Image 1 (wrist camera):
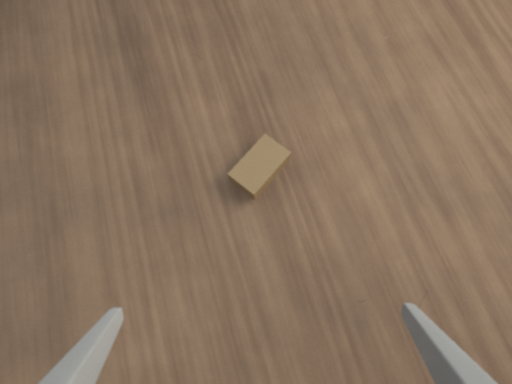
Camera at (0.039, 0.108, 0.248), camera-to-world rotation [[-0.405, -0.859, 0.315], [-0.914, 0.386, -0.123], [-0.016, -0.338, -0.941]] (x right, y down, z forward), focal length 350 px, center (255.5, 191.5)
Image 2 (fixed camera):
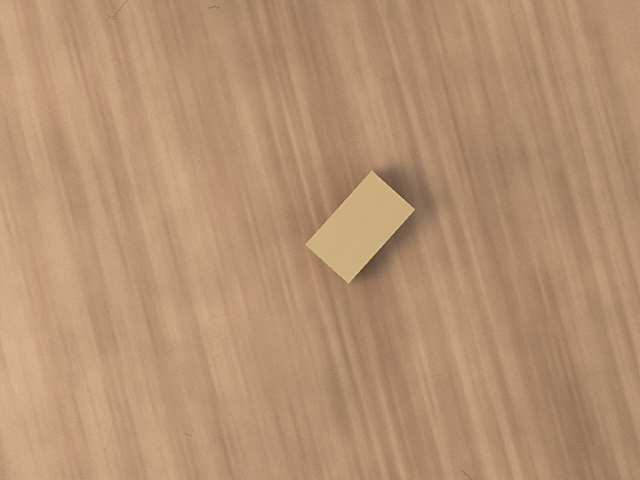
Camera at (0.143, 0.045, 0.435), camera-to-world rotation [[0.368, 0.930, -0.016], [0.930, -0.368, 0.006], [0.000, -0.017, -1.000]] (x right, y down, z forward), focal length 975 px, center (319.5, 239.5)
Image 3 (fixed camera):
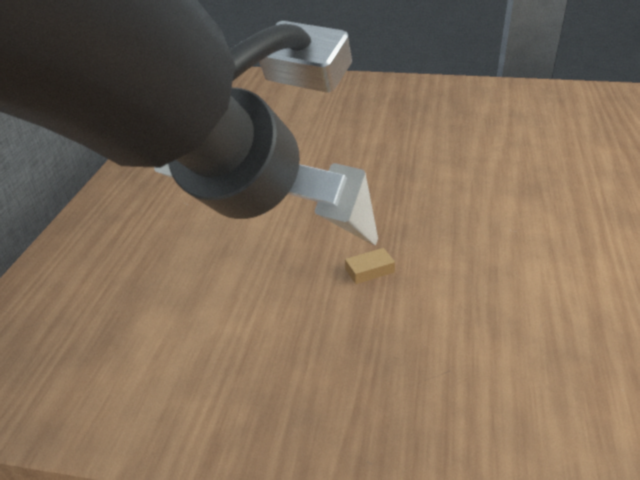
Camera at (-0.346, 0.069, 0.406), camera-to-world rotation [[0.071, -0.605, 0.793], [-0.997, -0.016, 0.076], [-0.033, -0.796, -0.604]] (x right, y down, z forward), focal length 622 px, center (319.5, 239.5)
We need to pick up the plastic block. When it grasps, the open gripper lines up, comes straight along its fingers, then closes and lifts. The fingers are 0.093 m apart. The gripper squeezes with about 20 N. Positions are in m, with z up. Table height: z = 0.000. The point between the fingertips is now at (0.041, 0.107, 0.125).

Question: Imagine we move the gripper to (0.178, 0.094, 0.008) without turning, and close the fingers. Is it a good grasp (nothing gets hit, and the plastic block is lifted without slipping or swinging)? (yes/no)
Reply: no
